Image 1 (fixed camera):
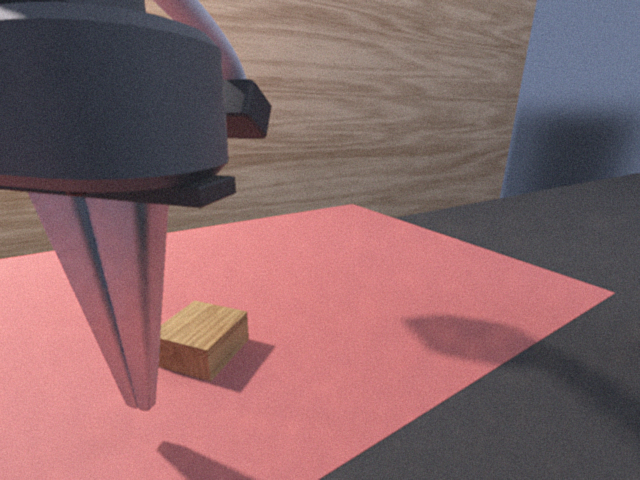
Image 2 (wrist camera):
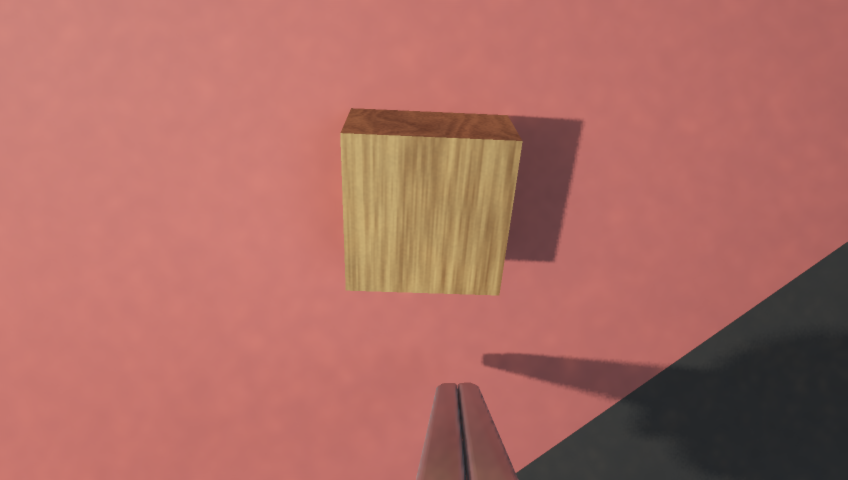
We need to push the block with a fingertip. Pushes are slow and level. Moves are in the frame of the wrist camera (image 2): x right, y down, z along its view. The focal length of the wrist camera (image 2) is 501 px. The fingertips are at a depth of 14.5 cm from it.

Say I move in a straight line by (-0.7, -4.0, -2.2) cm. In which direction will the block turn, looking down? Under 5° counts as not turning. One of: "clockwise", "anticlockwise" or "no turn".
no turn

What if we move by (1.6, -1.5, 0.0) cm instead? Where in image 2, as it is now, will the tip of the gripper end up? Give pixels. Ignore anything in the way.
(511, 335)

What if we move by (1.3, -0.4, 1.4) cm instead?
(494, 363)

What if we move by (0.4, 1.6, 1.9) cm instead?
(465, 419)
